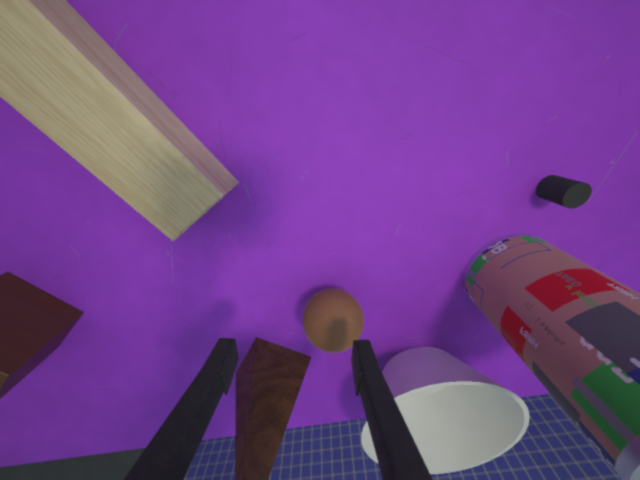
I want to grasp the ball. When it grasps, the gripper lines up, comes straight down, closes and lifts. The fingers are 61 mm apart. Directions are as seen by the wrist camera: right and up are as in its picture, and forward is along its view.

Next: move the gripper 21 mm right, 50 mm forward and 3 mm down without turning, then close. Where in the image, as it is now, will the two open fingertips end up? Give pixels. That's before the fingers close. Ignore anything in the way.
[288, 323] and [371, 324]

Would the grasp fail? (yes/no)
no

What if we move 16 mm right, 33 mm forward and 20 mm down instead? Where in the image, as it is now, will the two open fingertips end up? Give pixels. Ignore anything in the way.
[278, 356] and [369, 357]

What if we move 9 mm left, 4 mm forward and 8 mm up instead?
[223, 330] and [334, 331]

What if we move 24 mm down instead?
[237, 394] and [352, 395]
